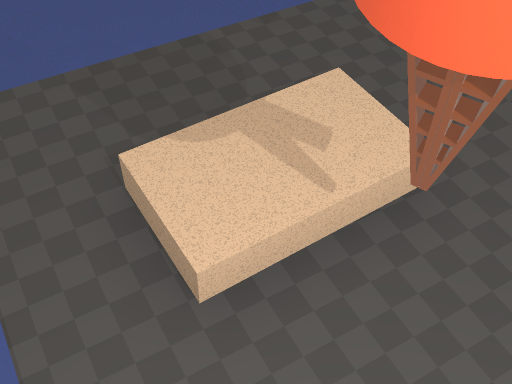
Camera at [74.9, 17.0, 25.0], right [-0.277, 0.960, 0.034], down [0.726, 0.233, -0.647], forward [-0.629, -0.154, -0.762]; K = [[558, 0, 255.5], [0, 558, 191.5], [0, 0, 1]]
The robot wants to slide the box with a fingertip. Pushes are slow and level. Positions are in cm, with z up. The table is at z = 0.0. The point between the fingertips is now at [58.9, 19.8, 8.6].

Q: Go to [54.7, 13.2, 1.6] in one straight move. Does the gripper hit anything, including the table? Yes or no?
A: Yes
